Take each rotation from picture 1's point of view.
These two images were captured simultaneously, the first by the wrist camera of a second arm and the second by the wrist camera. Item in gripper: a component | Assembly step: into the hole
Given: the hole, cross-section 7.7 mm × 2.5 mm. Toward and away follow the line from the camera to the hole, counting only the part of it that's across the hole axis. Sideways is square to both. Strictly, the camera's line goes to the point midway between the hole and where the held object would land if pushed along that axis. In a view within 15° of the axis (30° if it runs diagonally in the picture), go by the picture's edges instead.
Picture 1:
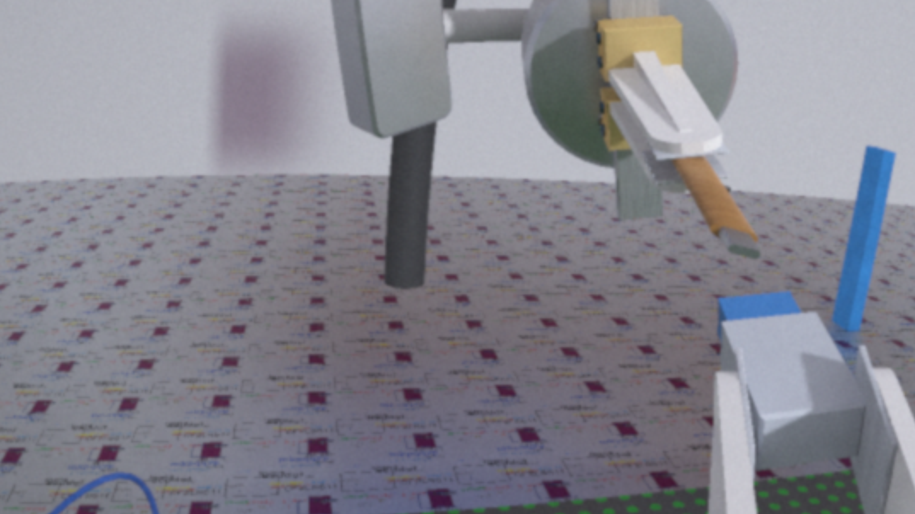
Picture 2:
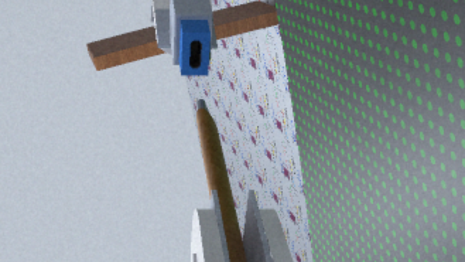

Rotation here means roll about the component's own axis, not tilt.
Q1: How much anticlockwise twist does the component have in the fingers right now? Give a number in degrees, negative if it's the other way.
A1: -22.2
